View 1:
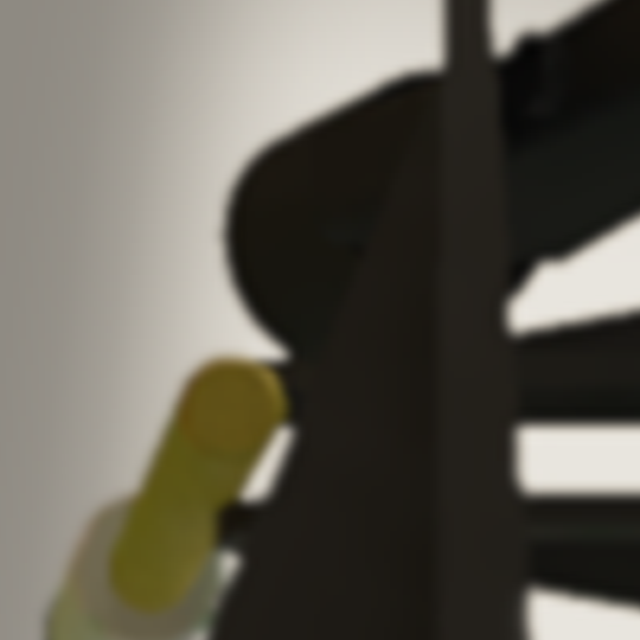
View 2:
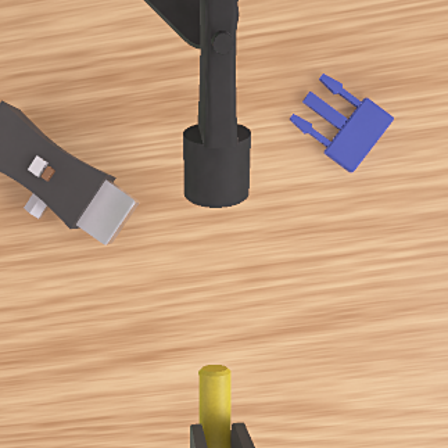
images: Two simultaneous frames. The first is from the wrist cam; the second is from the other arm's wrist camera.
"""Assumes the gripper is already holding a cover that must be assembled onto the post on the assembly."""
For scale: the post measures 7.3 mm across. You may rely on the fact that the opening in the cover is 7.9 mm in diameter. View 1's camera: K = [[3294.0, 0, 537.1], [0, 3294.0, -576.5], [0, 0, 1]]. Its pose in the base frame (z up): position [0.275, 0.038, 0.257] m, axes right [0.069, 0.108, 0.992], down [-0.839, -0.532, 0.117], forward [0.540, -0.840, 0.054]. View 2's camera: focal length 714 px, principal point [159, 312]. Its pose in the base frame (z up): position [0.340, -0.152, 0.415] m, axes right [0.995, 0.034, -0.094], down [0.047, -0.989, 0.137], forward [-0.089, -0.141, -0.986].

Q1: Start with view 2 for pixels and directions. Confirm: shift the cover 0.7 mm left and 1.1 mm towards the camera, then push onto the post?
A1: No. That move goes the wrong way. Swing the cover's back end 21° away from the camera, pivoting on its leading end. Shift the cover 0.7 mm left and 1.1 mm away from the camera. Then push it straight on.
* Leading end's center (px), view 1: [326, 247]
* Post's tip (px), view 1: [232, 406]
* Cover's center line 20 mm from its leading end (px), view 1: [508, 164]
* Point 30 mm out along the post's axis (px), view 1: [287, 295]
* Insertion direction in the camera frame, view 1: [-0.19, 0.48, 0.86]
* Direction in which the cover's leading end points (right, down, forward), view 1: [-0.53, 0.40, 0.75]
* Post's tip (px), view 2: [214, 368]
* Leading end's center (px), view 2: [216, 194]
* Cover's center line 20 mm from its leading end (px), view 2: [217, 101]
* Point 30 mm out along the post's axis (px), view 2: [213, 236]
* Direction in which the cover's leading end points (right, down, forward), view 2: [0.04, 0.83, 0.55]
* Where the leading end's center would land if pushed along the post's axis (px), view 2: [217, 369]
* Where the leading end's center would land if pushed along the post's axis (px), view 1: [249, 398]
